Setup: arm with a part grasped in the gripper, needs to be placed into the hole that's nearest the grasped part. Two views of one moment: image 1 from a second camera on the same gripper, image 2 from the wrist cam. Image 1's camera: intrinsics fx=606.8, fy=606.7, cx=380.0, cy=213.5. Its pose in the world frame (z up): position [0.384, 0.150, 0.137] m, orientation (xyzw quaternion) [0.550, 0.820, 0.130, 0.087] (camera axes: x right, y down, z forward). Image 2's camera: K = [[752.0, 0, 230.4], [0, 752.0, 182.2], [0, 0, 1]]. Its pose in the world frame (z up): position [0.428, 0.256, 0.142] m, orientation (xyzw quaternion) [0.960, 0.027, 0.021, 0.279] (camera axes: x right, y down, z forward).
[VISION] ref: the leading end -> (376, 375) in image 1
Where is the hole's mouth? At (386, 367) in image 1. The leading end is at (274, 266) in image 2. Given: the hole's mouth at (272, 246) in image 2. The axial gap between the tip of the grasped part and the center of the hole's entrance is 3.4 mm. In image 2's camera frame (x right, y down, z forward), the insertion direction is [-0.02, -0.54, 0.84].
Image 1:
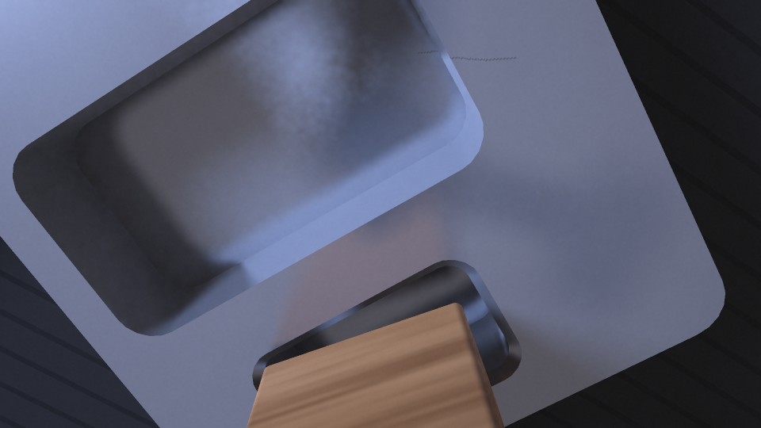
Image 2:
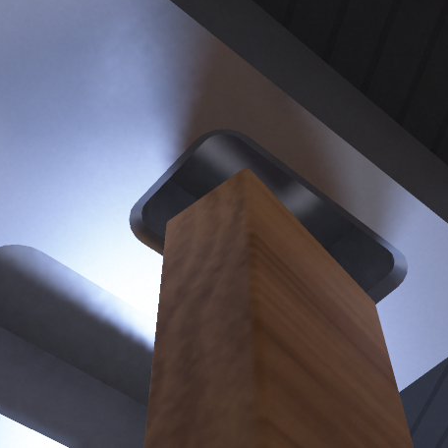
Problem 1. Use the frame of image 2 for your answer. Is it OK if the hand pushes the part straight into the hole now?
Not yet. Turn the part 10 degrees counterclockwise, as seen from its back end. Then push it straight in.
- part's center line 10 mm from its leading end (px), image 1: (377, 408)
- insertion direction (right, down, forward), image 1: [0.00, -0.31, 0.95]
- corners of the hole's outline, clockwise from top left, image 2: (221, 130), (406, 268), (314, 343), (130, 224)
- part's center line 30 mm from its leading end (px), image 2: (288, 398)
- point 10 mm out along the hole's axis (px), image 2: (276, 283)
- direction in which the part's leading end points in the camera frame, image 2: [-0.01, -0.53, 0.85]
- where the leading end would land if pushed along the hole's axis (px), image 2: (273, 254)
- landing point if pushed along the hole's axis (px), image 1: (376, 365)
